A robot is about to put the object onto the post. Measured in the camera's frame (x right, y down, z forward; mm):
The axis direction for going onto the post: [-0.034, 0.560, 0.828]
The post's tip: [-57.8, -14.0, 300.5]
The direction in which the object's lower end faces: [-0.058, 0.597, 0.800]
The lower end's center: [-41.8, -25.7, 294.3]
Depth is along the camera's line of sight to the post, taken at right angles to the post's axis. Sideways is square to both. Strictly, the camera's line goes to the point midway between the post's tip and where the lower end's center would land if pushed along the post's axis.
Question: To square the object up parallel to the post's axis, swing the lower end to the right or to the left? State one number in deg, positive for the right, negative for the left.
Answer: +2
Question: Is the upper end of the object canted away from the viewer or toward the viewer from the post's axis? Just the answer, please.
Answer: Away
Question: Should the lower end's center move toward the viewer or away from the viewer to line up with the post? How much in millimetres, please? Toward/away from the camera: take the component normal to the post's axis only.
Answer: 3 mm toward
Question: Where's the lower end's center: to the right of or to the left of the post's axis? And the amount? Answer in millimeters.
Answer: 17 mm right
